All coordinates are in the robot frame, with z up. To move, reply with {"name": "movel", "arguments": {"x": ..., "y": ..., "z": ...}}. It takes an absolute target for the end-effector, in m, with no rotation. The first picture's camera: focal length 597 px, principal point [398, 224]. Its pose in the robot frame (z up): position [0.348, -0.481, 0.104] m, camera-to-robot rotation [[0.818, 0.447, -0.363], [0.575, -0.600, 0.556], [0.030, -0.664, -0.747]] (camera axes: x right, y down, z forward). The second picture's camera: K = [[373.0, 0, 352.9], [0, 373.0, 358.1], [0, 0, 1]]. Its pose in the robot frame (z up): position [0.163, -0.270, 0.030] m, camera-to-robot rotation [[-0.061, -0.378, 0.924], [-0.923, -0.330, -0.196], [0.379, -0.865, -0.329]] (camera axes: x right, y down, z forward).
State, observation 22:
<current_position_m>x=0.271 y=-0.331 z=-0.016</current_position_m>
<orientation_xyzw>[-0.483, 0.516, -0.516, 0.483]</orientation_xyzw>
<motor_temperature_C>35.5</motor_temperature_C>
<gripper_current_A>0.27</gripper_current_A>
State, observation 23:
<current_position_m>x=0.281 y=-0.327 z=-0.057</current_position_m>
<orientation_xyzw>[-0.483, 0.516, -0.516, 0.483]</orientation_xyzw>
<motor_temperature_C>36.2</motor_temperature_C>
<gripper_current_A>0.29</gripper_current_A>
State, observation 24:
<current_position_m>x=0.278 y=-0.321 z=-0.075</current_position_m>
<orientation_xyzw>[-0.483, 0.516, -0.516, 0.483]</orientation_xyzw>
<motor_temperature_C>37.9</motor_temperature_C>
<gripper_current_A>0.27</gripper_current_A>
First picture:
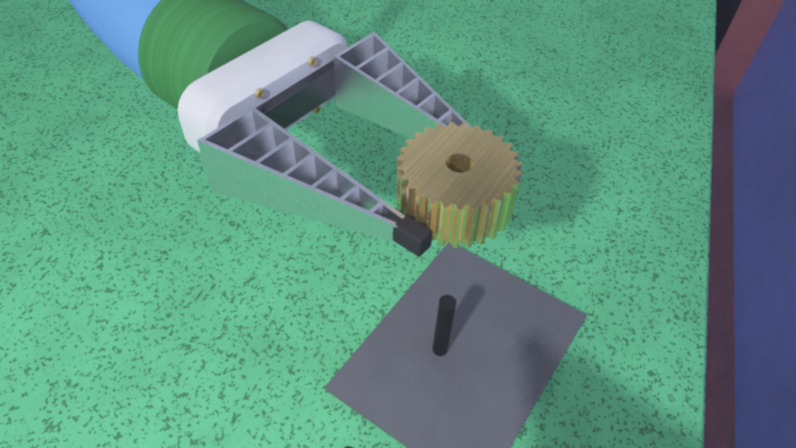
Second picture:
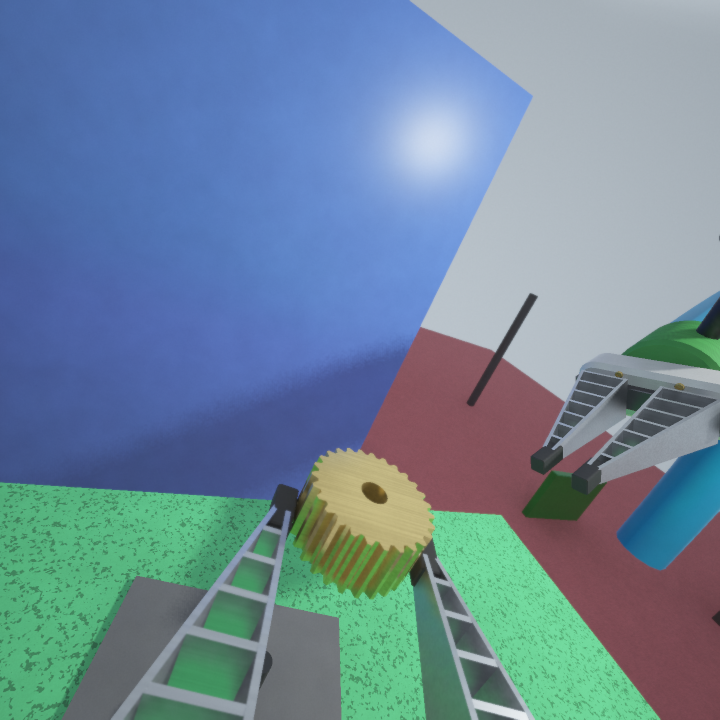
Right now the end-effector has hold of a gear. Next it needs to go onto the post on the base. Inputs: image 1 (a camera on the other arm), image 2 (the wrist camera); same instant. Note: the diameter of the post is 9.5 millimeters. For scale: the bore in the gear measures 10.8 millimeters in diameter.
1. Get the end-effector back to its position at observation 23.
{"name": "movel", "arguments": {"x": 0.281, "y": -0.327, "z": -0.057}}
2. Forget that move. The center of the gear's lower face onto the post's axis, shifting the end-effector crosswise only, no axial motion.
{"name": "movel", "arguments": {"x": 0.278, "y": -0.312, "z": -0.075}}
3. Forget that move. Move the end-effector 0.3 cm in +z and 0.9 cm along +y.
{"name": "movel", "arguments": {"x": 0.278, "y": -0.312, "z": -0.072}}
